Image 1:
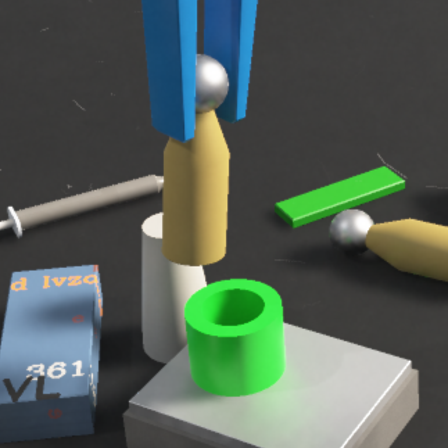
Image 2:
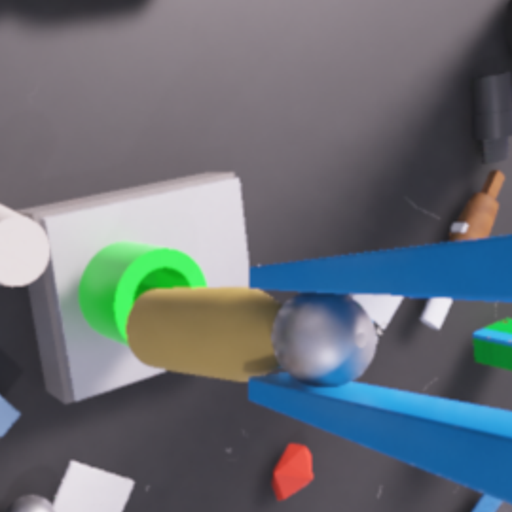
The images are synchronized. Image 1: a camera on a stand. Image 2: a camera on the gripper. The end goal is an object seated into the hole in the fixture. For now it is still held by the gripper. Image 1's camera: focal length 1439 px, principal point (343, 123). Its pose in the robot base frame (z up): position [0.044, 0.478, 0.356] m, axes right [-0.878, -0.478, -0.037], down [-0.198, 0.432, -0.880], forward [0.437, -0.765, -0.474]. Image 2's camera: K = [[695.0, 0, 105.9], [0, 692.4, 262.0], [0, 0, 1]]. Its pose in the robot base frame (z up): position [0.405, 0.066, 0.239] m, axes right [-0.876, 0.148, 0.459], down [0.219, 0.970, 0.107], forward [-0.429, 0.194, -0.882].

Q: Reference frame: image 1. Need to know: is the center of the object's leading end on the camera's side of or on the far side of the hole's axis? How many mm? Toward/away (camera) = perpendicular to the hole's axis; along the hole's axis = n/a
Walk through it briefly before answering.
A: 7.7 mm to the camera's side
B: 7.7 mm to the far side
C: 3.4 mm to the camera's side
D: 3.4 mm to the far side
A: Image 1: leading end at (193, 252), hole at (233, 307)
Image 2: leading end at (159, 328), hole at (163, 302)
Let g be the gap along the axis, d the offset away from image 1's camera, and s the offset to the right in image 1
s ≈ -12.2 mm
In image 1 it looks 21.0 mm out along the axis: 0.82 g + 0.58 d + 0.01 s = 21.0
In image 2 it looks 1.0 mm out along the axis: 0.55 g - 0.75 d + 0.36 s = 1.0
Solving: g = 20.3 mm, d = 7.7 mm
Answer: B
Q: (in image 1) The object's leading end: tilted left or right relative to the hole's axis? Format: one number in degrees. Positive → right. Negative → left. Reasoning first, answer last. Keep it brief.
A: Leading end at (193, 252)
50 mm back along its center line: (197, 123)
If it were straight, that would be at (181, 131)
The difference has a component of 17.0 px right
At about 2.89 px/mm, that's 17.0 / 2.89 = 5.9 mm
Its tail end leans asin(5.9 / 50) = 7° that way, so its leading end points left
Answer: -7
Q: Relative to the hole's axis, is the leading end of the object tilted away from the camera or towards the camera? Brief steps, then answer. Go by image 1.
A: If it were straight, the object would be seen about 57° from end-on
It's seen about 64° from end-on
Its tail end leans 64 - 57 = 7° away from the camera, so its leading end points towards the camera
Answer: towards
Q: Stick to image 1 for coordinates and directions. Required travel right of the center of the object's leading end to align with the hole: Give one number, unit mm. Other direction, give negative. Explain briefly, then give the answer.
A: Leading end at (193, 252), hole at (233, 307)
Gap along the axis ≈ 20.3 mm
Pushed straight in, it lands at (198, 298)
Its miss has a component of 33.5 px left
Scale that way ≈ 2.74 px/mm
Offset = 33.5 / 2.74 = 12.2 mm
Answer: 12.2
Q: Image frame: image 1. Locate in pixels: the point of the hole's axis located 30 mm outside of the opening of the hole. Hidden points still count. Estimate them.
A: (226, 237)
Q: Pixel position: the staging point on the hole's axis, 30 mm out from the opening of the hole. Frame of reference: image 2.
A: (219, 318)
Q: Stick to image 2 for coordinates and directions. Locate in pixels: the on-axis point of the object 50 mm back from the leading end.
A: (274, 335)
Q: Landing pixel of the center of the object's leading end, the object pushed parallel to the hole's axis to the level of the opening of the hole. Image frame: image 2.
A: (125, 316)
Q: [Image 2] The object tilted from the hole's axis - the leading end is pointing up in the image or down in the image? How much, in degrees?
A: down, 9 degrees
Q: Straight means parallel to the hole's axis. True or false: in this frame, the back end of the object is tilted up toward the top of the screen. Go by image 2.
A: True
